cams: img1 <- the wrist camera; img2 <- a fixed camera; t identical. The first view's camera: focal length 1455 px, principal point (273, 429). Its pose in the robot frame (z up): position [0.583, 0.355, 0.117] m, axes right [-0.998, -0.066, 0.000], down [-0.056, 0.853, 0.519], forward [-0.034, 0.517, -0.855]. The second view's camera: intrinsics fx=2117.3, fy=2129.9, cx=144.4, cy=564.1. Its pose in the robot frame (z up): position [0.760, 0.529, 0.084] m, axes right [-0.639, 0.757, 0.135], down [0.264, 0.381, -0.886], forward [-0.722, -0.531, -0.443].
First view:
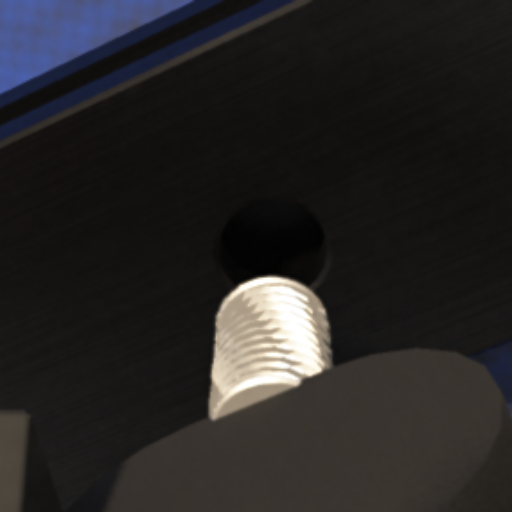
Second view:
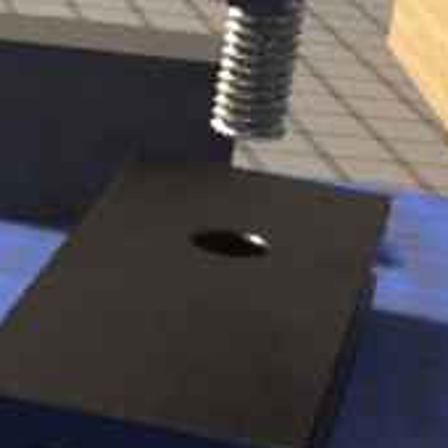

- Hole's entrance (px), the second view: (230, 243)
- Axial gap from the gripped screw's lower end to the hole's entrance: 12 mm
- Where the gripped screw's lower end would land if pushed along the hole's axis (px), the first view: (272, 252)
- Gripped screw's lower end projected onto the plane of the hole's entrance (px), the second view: (230, 243)
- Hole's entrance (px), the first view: (272, 252)
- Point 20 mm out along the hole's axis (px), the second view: (259, 58)
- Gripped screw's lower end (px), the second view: (248, 131)
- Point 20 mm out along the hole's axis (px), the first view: (272, 380)
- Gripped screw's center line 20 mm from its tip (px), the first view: (272, 484)
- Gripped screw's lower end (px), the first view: (272, 325)
